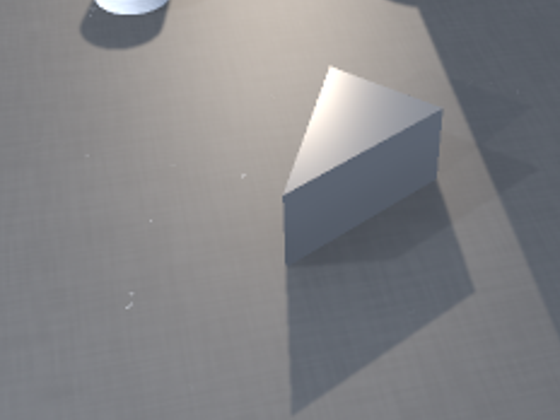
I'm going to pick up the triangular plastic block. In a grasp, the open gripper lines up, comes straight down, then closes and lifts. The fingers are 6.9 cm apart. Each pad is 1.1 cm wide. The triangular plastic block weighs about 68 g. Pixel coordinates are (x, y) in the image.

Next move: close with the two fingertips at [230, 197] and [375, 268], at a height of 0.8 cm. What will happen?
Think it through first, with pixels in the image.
Way in: clear.
The fingers overlap it by 3.0 cm from their tips.
Width at the pads: 1.1 cm
Once gripped, the pads press on it about 20° from head-on.
Weight: about 68 g
Center of mass: [353, 156], 3.8 cm horizontally from the middle of where it's gripped
The pads can hold that.
Answer: It's held firmly, and lifts cleanly.
